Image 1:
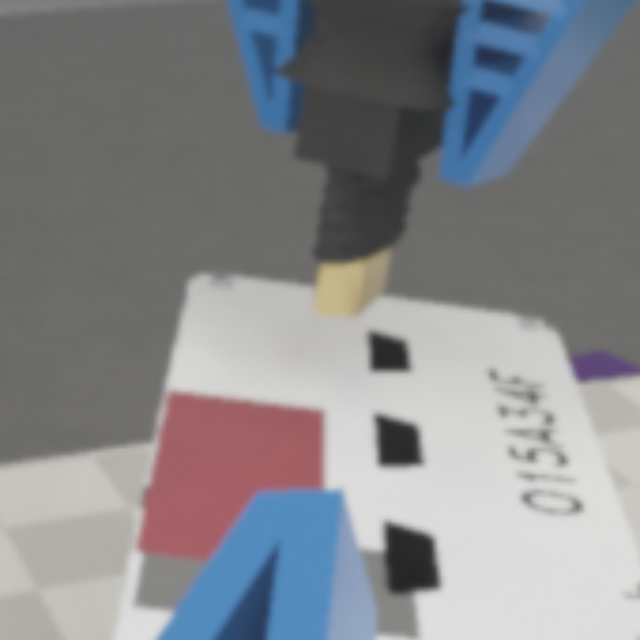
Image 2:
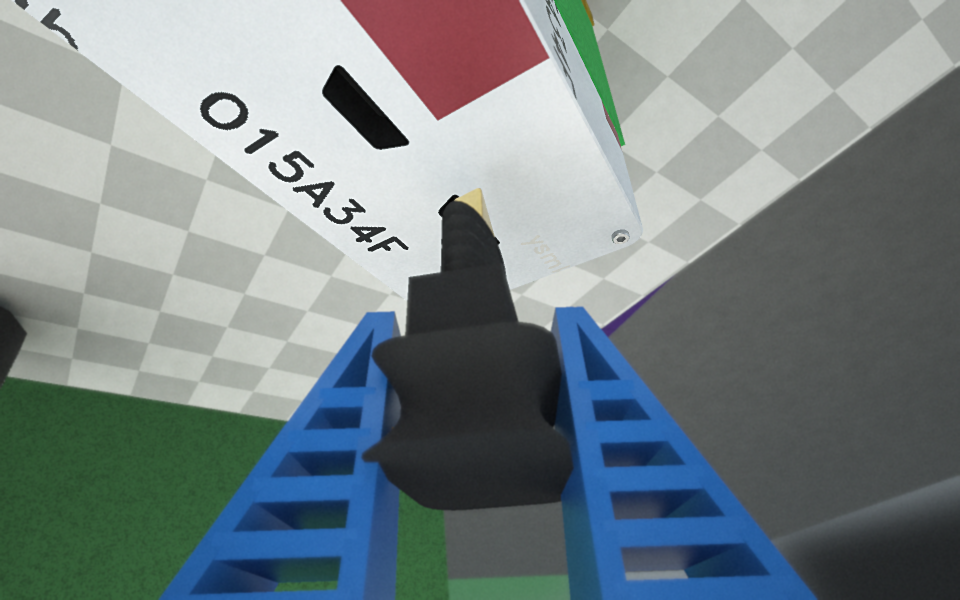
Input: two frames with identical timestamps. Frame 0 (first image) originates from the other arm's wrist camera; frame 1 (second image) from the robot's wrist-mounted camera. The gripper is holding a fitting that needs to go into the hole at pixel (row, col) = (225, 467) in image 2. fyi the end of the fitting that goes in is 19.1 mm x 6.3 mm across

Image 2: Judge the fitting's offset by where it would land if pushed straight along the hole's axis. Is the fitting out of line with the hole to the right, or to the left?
right

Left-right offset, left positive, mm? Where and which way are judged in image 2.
-1.7 mm

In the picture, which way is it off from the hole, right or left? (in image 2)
right

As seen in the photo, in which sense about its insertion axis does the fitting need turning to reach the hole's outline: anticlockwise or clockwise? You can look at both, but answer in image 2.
anticlockwise

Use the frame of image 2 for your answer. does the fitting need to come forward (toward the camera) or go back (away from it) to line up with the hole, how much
back, 13.1 mm
